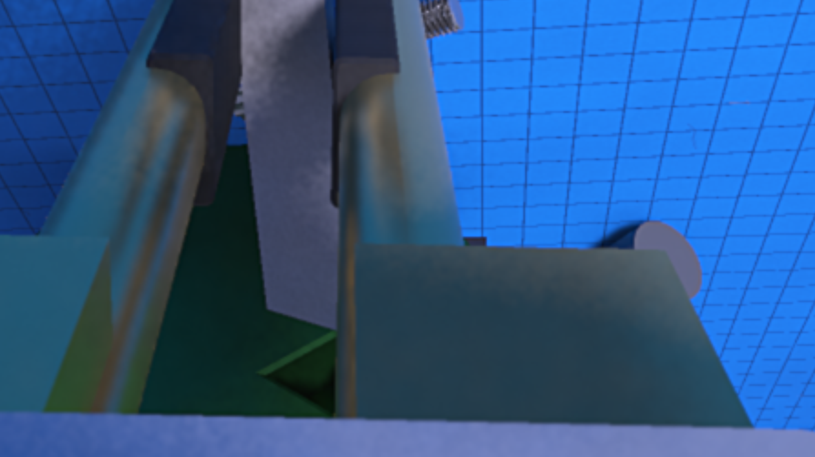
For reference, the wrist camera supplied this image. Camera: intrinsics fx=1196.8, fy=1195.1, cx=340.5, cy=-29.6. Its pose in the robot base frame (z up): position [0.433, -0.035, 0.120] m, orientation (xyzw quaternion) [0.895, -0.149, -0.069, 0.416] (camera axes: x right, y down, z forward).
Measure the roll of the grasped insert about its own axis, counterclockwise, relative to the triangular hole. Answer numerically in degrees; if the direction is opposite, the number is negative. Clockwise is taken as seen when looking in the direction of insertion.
-1

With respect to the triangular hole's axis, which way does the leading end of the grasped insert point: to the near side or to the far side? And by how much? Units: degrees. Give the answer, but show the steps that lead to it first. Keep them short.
If it were straight, the grasped insert would be seen about 24° from end-on
It's seen about 56° from end-on
Its rear end leans 56 - 24 = 32° to the far side, so its leading end points to the near side
Answer: 32° to the near side

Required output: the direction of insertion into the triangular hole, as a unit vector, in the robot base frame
[-0.34, -0.94, 0.00]

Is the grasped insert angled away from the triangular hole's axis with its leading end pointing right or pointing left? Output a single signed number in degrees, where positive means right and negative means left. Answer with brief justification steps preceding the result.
Leading end at (326, 306)
30 mm back along its center line: (307, 118)
If it were straight, that would be at (328, 203)
The difference has a component of 22.9 px left
At about 7.59 px/mm, that's 22.9 / 7.59 = 3.0 mm
Its rear end leans asin(3.0 / 30) = 6° that way, so its leading end points right
Answer: 6

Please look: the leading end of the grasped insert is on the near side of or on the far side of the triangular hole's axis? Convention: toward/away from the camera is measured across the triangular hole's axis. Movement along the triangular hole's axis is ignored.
Far side

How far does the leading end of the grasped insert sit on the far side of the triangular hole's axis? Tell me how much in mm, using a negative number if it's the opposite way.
0.9

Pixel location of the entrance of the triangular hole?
(327, 373)

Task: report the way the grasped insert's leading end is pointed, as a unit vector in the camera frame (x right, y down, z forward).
[0.08, 0.95, 0.31]

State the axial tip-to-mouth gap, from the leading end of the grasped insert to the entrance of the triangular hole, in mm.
23.0

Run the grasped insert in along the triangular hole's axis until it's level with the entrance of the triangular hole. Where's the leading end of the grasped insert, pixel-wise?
(325, 367)
